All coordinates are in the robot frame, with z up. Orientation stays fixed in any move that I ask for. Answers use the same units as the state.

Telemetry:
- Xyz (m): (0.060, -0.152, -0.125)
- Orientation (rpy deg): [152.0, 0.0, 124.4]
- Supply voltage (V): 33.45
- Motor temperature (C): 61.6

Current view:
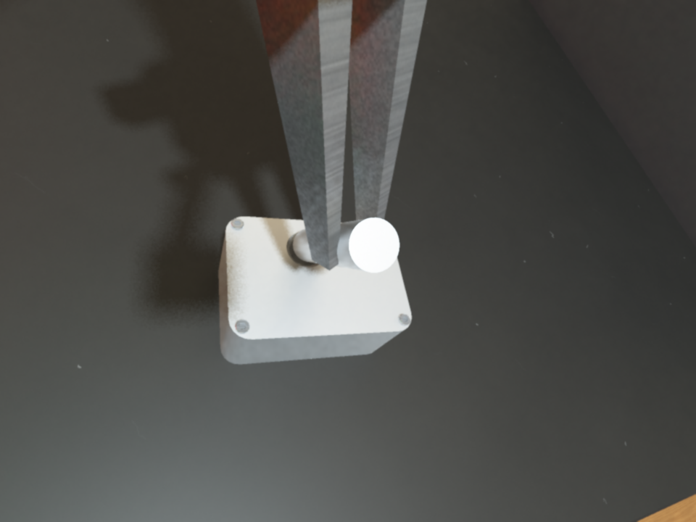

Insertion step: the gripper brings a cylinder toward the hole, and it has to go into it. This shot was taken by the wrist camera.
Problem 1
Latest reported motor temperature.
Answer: 61.6 C

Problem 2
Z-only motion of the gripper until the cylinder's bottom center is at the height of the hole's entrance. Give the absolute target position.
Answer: (0.060, -0.152, -0.131)

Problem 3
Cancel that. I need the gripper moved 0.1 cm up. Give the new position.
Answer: (0.060, -0.152, -0.124)
